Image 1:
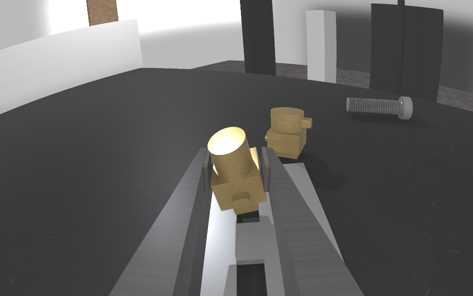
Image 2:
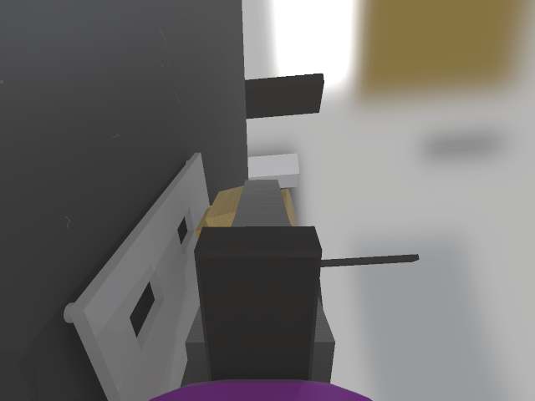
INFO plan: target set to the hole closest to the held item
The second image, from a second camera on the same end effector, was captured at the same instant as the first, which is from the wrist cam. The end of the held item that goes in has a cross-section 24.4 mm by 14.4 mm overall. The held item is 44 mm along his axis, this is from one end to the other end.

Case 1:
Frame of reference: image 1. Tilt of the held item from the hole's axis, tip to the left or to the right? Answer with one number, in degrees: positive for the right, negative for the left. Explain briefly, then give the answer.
Tip at (246, 200)
30 mm back along its center line: (233, 160)
If it were straight, that would be at (243, 157)
The difference has a component of 10.3 px to the left
At about 1.76 px/mm, that's 10.3 / 1.76 = 5.9 mm
Its rear end leans asin(5.9 / 30) = 11° that way, so its tip points to the right
So: 11

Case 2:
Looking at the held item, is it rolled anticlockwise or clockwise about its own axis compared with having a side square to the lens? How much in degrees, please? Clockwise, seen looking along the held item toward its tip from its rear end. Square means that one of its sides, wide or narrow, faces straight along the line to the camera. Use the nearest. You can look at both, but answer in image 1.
Clockwise, 10 degrees
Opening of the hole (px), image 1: (247, 210)
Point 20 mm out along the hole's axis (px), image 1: (245, 185)
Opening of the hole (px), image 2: (186, 230)
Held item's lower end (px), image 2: (206, 231)
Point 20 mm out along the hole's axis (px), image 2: (225, 227)
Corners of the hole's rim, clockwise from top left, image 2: (189, 206), (194, 230), (183, 255), (177, 229)
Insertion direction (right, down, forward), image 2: [-1.00, 0.07, 0.05]
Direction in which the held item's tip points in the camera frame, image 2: [-0.96, 0.22, 0.18]
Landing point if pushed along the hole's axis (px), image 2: (185, 232)
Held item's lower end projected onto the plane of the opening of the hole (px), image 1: (247, 212)
